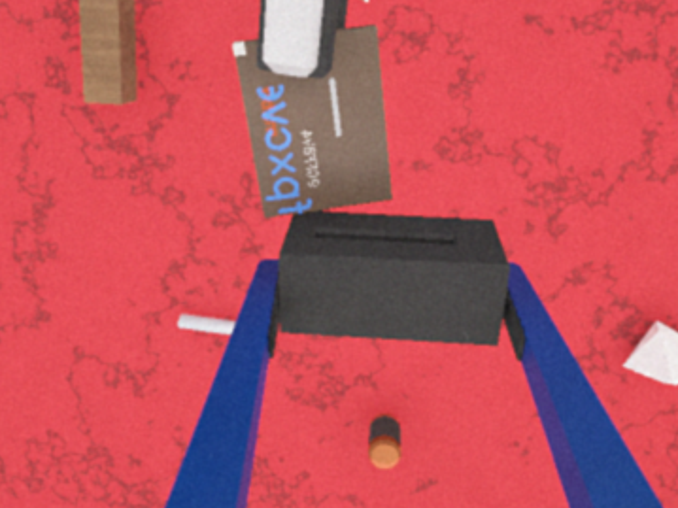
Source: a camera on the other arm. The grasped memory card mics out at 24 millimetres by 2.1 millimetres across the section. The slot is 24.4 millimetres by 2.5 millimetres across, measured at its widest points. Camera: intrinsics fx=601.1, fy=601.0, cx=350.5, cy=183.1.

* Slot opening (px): [383, 235]
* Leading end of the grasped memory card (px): [328, 207]
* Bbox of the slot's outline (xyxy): [313, 229, 453, 242]
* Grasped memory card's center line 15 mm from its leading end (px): [318, 130]
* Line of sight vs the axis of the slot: 62 degrees
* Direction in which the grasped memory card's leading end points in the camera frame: [0.11, 0.92, 0.37]
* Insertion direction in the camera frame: [-0.03, 0.92, 0.39]
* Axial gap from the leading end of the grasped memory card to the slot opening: 2 mm
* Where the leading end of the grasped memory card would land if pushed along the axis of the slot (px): [328, 215]
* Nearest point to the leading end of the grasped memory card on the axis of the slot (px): [383, 227]
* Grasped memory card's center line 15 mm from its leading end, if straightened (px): [329, 130]

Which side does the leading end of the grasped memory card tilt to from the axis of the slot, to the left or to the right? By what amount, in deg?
8 degrees right

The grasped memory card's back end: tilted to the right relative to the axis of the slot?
No

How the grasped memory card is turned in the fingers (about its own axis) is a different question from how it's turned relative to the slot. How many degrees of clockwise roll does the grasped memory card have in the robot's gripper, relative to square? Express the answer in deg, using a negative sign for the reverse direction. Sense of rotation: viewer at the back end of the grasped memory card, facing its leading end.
-14

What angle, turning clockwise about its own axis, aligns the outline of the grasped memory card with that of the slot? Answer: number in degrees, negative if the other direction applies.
10

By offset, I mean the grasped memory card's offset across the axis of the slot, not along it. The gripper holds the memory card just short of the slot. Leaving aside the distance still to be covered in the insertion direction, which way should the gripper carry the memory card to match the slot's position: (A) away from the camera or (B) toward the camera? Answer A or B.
B
